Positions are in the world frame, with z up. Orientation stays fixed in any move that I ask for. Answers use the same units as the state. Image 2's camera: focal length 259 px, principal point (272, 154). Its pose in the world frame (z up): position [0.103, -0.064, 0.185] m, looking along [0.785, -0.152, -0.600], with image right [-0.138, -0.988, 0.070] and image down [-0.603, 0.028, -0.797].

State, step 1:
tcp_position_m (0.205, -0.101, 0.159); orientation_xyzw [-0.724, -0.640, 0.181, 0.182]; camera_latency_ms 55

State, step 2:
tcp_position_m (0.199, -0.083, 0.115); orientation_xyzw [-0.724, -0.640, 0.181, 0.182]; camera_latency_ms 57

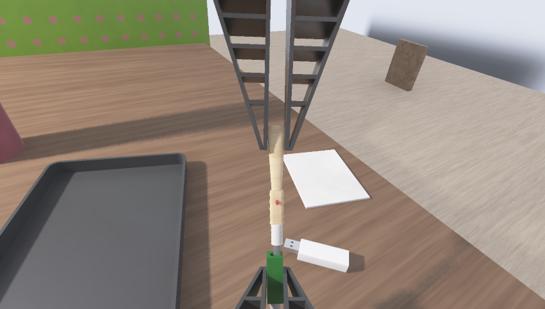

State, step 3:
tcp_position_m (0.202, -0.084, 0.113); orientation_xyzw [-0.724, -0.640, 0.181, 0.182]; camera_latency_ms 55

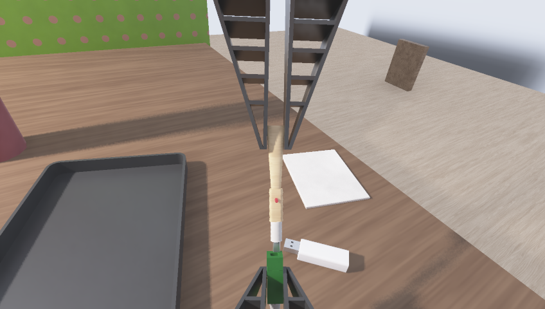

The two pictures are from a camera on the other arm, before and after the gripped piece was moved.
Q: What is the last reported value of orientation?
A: [-0.724, -0.640, 0.181, 0.182]
